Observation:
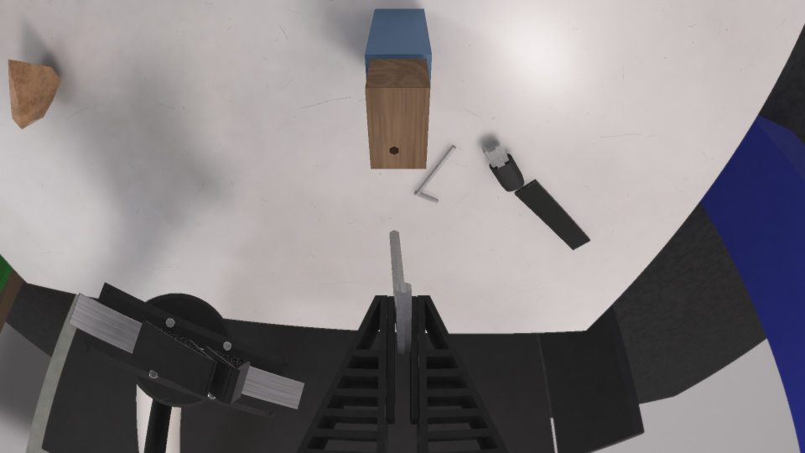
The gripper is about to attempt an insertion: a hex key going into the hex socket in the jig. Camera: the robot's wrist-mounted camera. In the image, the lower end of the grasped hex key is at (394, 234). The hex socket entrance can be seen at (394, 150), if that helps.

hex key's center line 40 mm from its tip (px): (402, 321)
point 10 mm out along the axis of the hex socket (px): (393, 168)
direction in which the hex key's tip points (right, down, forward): [-0.06, -0.50, 0.86]
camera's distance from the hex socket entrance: 13.9 cm
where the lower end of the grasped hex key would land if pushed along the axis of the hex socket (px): (395, 170)
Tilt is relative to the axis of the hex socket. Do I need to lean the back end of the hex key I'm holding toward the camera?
No.
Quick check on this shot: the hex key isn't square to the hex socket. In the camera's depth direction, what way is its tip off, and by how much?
Away from the camera, 19°
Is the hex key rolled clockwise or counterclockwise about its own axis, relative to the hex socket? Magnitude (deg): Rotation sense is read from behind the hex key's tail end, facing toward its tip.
Unclear from this view: somewhere between 16° clockwise and 15° counterclockwise. A closer look or another angle would help.
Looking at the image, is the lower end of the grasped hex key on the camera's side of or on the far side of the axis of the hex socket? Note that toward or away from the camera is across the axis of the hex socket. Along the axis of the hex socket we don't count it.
far side
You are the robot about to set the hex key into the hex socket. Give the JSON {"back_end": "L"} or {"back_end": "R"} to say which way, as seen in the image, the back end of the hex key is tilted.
{"back_end": "R"}
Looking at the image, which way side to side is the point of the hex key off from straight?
Left
